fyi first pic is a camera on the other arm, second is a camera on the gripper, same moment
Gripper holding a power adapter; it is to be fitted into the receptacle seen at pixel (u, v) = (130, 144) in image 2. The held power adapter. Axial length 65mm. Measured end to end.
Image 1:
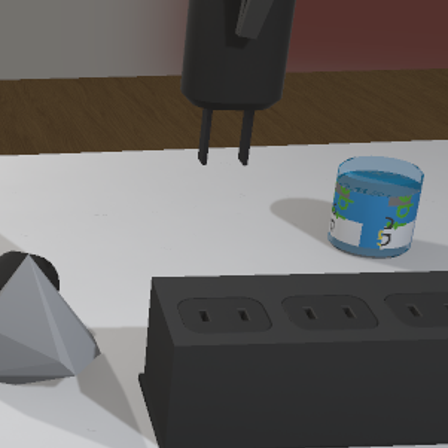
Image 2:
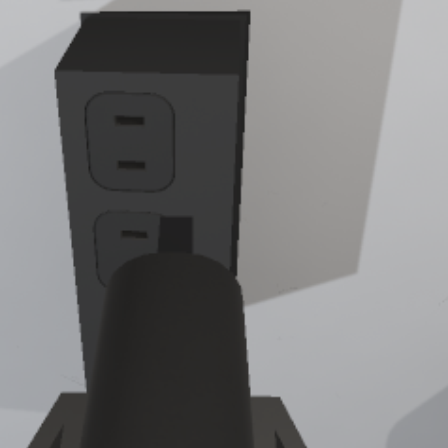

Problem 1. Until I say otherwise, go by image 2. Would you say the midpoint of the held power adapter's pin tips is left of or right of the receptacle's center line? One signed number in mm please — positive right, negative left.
14.8
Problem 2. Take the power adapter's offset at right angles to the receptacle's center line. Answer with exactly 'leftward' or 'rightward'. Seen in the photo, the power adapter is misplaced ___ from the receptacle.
rightward
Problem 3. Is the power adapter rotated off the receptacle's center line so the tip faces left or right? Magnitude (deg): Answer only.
Left, 4 degrees
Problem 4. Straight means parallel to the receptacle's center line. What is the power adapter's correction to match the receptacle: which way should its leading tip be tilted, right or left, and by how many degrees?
Right, 4 degrees
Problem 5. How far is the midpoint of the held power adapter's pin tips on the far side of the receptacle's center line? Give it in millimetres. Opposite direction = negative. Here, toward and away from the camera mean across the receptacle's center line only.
-5.3
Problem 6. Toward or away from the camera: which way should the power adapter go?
Away from the camera
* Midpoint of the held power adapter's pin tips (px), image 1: (222, 162)
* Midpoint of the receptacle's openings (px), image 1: (224, 314)
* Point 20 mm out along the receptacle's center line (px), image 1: (231, 258)
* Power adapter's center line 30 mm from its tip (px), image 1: (234, 63)
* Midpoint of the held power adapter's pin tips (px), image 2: (177, 245)
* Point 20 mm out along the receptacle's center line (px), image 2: (118, 184)
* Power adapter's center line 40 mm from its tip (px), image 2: (170, 406)
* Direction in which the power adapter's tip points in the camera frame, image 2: [0.05, -0.55, 0.83]
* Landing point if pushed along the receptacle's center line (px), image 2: (192, 138)
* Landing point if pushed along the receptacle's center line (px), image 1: (207, 291)
